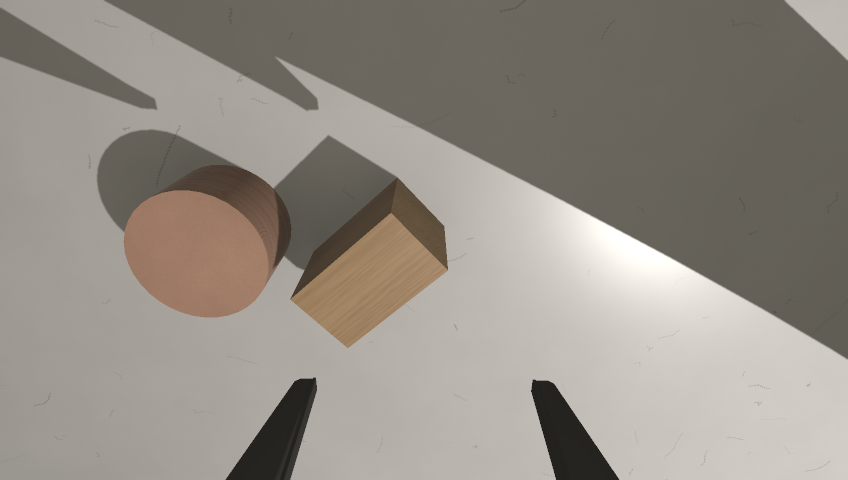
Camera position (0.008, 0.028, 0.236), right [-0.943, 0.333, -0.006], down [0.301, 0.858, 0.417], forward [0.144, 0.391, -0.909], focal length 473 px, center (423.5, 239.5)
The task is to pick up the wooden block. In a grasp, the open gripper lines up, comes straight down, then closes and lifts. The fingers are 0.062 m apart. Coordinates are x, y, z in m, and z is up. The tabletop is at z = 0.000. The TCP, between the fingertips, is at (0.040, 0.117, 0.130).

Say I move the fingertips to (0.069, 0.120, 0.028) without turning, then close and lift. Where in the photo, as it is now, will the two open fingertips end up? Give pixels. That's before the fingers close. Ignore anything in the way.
(309, 262) and (435, 263)

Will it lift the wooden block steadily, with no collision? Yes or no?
Yes
